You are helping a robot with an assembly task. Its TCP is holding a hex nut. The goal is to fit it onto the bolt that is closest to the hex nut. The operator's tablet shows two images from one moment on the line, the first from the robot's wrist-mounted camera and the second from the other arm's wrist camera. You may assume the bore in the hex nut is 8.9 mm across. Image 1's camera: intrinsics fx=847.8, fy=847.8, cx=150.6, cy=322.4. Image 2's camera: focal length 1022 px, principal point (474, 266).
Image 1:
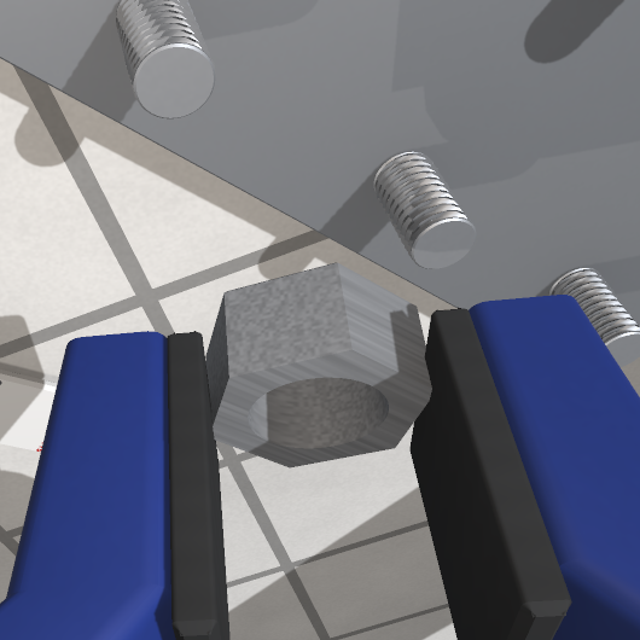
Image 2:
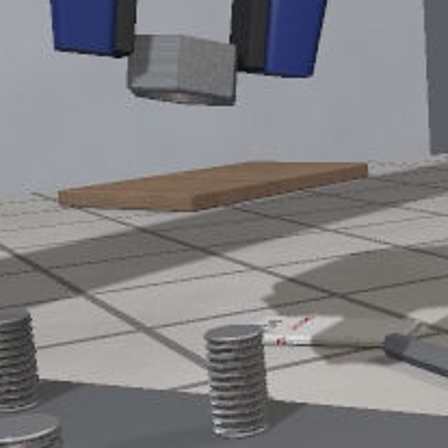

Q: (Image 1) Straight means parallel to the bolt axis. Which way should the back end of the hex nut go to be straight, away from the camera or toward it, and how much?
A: Toward the camera, 5 degrees.

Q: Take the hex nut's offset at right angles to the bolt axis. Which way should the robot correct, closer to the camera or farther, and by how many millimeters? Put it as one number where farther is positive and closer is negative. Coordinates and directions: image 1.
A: -3 mm

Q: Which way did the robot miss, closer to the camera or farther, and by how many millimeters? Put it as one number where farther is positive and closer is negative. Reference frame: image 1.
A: +3 mm

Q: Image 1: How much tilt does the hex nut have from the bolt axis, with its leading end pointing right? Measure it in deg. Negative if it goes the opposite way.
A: 11
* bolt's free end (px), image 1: (175, 83)
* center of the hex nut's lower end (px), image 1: (306, 329)
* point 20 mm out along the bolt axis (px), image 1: (219, 218)
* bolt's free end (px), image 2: (233, 330)
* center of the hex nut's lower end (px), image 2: (182, 98)
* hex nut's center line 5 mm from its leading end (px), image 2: (185, 59)
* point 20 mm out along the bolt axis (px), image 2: (220, 182)
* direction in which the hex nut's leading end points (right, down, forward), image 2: [-0.07, 1.00, 0.02]
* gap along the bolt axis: 3.1 cm
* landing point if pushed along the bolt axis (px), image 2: (203, 331)
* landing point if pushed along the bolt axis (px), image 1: (215, 95)

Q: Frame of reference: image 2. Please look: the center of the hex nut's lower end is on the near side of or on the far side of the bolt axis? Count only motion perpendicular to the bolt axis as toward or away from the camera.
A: far side
